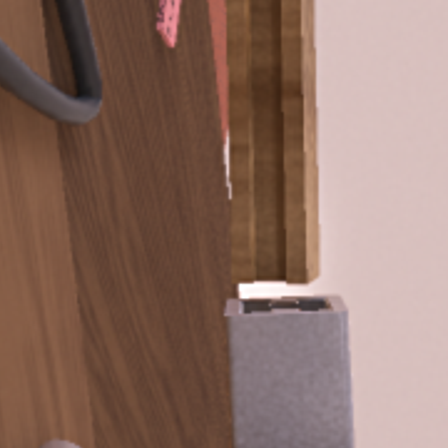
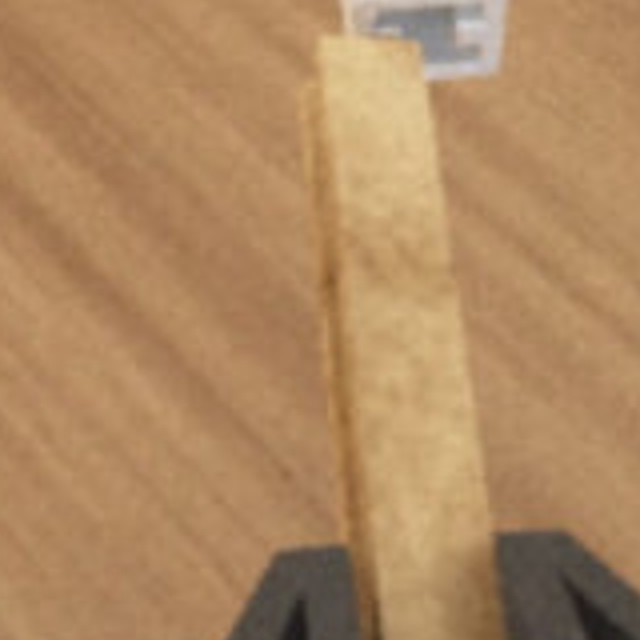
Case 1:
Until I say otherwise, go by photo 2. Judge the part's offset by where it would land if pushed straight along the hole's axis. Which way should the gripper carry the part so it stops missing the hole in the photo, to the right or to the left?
It should carry it to the right.
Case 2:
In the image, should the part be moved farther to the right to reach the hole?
Yes
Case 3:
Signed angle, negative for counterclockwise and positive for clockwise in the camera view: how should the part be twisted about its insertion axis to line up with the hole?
-13.1°
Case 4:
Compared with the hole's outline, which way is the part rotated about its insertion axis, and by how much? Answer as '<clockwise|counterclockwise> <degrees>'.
clockwise 13.1
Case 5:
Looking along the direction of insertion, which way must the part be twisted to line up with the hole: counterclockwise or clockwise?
counterclockwise
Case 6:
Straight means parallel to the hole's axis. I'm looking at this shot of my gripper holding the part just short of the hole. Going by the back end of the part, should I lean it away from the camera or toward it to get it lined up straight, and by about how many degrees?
Away from the camera, 1.5°
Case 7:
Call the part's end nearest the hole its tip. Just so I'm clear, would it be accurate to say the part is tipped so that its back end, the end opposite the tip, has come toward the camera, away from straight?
Yes
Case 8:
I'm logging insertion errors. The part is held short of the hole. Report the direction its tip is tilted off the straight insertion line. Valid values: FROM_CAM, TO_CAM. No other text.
FROM_CAM
